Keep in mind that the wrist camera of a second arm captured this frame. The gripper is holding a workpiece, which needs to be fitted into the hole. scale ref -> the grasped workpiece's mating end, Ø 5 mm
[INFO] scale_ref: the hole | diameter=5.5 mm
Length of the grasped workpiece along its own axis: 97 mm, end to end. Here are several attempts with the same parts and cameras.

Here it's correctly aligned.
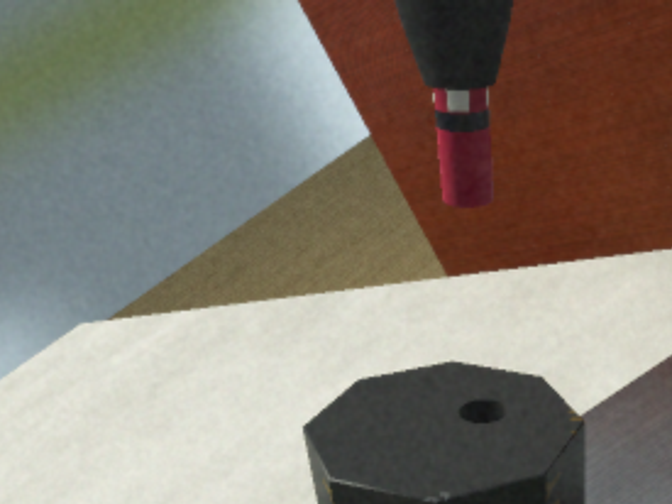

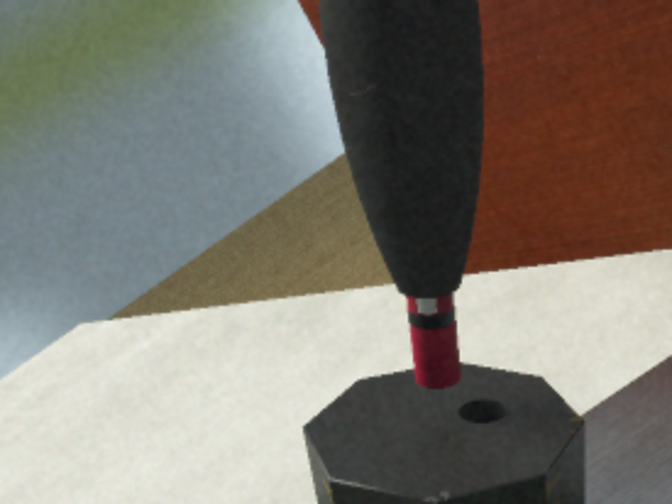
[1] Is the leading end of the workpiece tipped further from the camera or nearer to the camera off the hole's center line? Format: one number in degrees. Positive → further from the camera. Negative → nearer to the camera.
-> 0

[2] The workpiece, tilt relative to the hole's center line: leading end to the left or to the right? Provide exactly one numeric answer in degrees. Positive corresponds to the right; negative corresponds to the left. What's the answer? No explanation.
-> 0

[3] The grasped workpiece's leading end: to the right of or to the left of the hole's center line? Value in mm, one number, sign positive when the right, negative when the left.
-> -4.6
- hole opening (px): [483, 411]

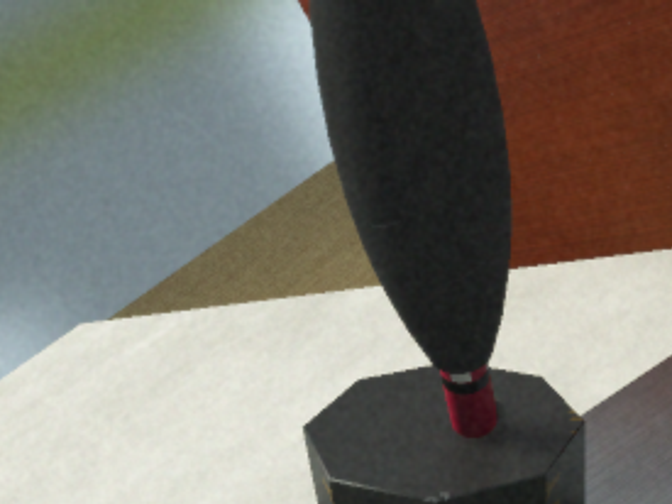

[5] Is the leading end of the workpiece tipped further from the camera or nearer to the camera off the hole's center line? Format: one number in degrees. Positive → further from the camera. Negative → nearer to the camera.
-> +18

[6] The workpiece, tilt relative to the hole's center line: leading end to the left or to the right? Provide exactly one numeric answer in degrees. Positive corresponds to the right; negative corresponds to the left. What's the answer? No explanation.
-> +5

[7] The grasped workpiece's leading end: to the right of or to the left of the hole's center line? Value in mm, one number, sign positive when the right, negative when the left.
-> -1.0
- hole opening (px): [483, 411]

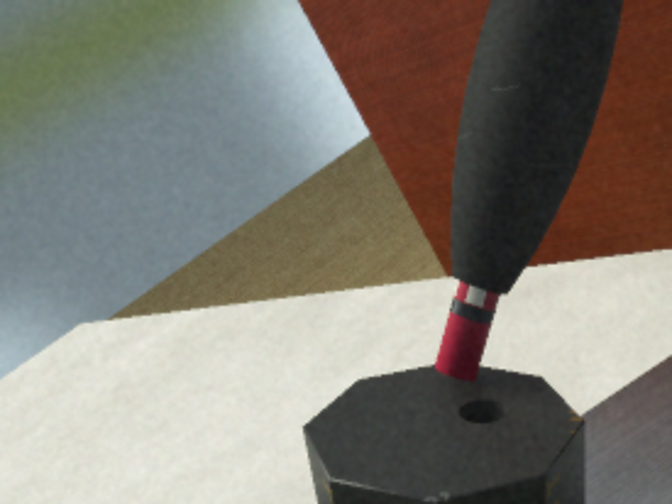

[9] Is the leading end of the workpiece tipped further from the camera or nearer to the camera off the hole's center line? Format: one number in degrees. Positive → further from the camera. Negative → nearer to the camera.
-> -14

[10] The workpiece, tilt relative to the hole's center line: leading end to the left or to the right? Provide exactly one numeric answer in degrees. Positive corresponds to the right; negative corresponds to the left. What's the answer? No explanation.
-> -20

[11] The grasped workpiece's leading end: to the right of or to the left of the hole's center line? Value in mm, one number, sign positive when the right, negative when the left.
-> -2.8
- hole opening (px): [483, 411]
